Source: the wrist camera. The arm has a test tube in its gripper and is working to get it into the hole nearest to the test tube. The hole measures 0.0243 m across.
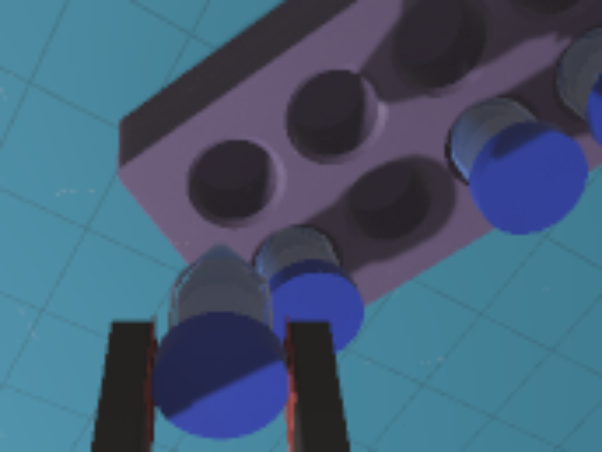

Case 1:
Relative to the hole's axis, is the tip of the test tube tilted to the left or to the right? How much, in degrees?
right, 6°

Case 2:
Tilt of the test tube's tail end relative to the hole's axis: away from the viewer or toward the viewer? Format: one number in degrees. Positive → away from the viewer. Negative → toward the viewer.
+3

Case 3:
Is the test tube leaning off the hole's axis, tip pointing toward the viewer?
yes
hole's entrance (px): [236, 183]
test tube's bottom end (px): [220, 252]
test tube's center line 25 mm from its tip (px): [220, 309]
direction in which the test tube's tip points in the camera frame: [0.00, -0.62, 0.78]
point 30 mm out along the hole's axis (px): [248, 230]
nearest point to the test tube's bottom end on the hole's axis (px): [251, 242]
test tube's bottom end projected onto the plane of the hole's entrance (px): [209, 193]
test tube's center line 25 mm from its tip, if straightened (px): [230, 303]
